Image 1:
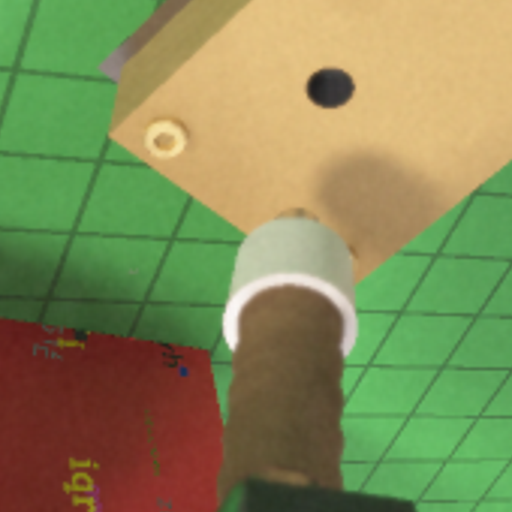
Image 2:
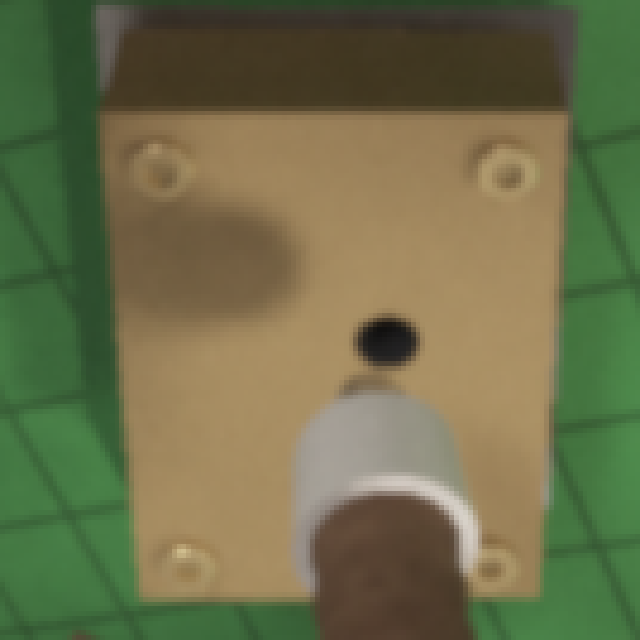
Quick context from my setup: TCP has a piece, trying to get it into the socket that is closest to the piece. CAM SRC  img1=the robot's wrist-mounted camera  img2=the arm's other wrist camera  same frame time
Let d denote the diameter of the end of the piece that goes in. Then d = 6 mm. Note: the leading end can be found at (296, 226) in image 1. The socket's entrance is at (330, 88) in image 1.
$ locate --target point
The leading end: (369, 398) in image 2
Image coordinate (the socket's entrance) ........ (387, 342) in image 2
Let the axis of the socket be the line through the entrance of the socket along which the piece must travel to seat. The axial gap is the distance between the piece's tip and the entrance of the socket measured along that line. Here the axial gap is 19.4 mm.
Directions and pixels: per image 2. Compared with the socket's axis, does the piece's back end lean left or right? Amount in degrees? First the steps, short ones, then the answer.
Leading end at (369, 398)
20 mm back along its center line: (387, 563)
If it were straight, that would be at (367, 561)
The difference has a component of 19.8 px right
At about 12.95 px/mm, that's 19.8 / 12.95 = 1.5 mm
Its back end leans asin(1.5 / 20) = 4° that way, so its leading end points left
Answer: 4 deg right
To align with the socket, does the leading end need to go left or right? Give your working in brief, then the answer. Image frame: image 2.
Leading end at (369, 398), socket at (387, 342)
Gap along the axis ≈ 19.4 mm
Pushed straight in, it lands at (370, 271)
Its miss has a component of 16.9 px left
Scale that way ≈ 10.25 px/mm
Offset = 16.9 / 10.25 = 1.6 mm
Answer: right
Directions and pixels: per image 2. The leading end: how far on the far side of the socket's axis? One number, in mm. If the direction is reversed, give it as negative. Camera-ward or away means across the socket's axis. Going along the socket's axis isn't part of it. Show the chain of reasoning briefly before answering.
Image 2: leading end at (369, 398), socket at (387, 342)
Image 1: leading end at (296, 226), socket at (330, 88)
Let g be the gap along the axis, d the offset away from image 2's camera, and s the offset to the right in image 2
s ≈ -1.6 mm
In image 2 it looks 4.8 mm out along the axis: 0.59 g + 0.81 d + 0.01 s = 4.8
In image 1 it looks 16.5 mm out along the axis: 0.55 g - 0.57 d - 0.61 s = 16.5
Solving: g = 19.6 mm, d = -8.3 mm
Answer: -8.3
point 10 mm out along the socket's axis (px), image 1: (332, 132)
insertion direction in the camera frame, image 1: [-0.03, -0.49, 0.87]
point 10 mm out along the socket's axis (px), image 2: (387, 406)
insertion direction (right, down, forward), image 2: [-0.03, -0.49, 0.87]
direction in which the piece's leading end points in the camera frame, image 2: [-0.11, -0.50, 0.86]
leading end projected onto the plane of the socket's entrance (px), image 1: (295, 133)
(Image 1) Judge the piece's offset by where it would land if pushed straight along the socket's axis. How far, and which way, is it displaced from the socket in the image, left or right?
4.8 mm left
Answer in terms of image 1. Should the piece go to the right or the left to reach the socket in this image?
The right
